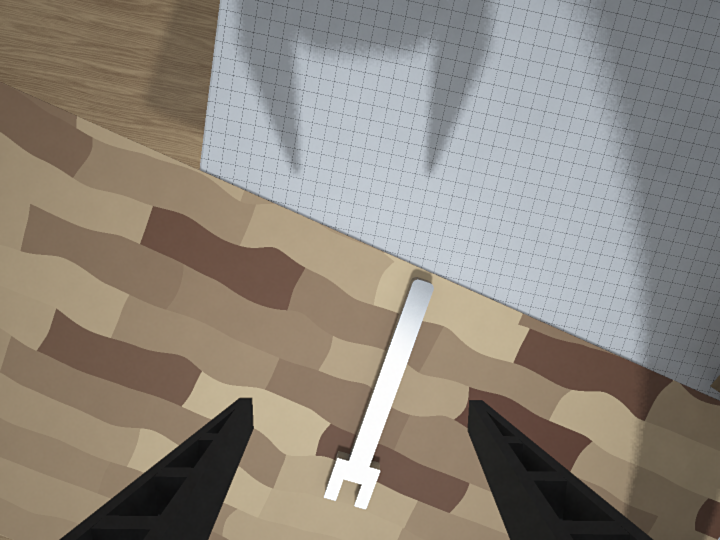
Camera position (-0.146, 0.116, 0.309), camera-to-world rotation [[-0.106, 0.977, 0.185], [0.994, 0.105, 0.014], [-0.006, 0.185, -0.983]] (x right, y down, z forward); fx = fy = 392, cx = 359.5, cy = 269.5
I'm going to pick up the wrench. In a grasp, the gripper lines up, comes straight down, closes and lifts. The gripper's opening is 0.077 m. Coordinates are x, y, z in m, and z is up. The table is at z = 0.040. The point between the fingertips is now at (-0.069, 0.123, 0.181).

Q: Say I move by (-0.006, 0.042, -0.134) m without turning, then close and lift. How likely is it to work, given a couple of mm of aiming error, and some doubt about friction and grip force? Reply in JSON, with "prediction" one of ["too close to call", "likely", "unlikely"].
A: {"prediction": "too close to call"}
